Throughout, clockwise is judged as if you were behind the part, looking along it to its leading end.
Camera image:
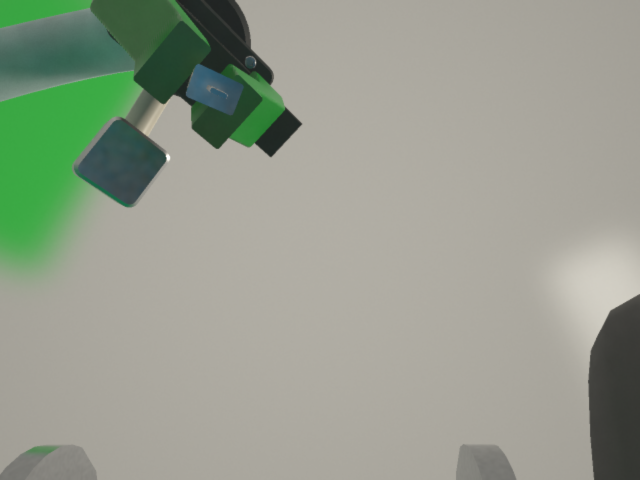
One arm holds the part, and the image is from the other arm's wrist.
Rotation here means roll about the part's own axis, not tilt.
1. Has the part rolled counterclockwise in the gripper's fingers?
No

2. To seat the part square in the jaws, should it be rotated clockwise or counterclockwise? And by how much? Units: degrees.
19 deg counterclockwise
